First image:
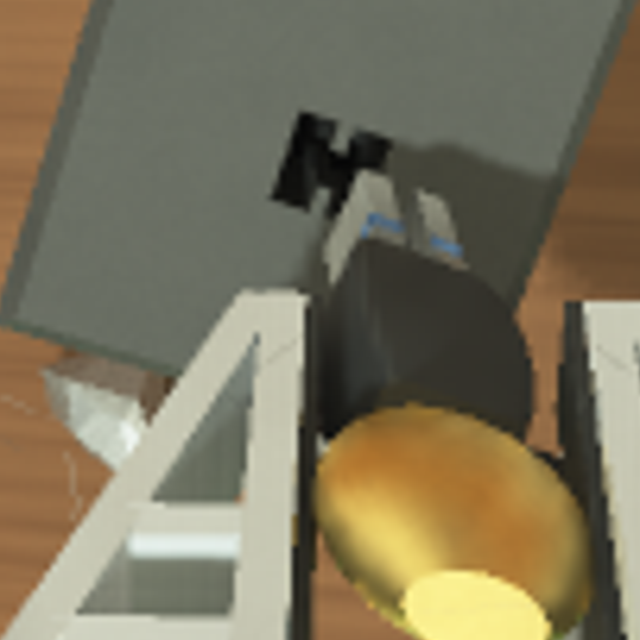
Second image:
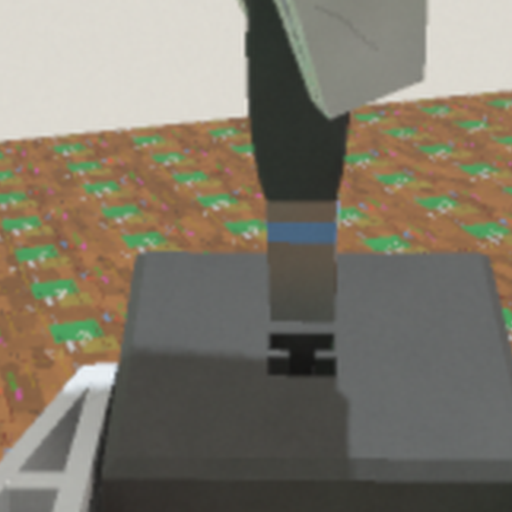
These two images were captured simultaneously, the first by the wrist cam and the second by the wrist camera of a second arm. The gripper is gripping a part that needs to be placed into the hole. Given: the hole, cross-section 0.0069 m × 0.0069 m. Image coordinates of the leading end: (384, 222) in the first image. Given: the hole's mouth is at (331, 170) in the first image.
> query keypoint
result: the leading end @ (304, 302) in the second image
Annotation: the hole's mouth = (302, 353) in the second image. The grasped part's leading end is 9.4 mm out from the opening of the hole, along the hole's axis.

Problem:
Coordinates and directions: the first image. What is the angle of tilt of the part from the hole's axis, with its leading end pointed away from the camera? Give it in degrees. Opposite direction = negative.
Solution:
-2

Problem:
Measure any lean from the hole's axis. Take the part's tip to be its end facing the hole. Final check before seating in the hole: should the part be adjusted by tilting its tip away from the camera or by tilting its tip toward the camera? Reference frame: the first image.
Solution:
It should be adjusted by tilting its tip 2° away from the camera.

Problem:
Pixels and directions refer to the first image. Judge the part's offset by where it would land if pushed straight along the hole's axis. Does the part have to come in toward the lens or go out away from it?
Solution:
in

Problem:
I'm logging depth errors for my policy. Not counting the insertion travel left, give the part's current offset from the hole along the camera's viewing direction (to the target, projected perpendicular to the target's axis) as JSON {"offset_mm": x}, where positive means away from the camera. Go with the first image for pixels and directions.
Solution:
{"offset_mm": 1.8}

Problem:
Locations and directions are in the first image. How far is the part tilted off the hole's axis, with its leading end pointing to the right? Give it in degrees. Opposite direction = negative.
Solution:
0

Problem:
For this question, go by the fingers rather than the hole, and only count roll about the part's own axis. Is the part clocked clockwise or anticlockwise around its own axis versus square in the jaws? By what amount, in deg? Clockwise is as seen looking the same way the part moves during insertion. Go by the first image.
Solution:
clockwise, 22°
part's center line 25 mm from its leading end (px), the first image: (417, 362)
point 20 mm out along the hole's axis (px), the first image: (345, 253)
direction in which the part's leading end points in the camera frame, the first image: [-0.05, -0.37, 0.93]
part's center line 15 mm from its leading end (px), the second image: (302, 170)
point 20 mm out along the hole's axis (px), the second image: (307, 190)
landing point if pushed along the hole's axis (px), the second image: (301, 375)
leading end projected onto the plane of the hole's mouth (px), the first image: (376, 185)

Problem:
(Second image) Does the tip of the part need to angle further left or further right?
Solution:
Further left
